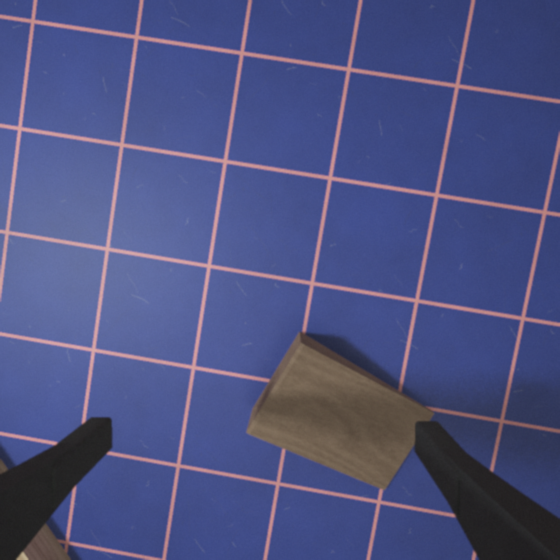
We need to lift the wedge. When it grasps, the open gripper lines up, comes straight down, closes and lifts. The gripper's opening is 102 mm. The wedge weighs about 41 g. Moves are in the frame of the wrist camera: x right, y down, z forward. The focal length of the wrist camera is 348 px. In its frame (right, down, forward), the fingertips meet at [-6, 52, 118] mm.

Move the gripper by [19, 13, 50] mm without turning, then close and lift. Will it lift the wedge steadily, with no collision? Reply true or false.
false

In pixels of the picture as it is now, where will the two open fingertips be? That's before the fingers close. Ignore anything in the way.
[202, 415] and [414, 418]
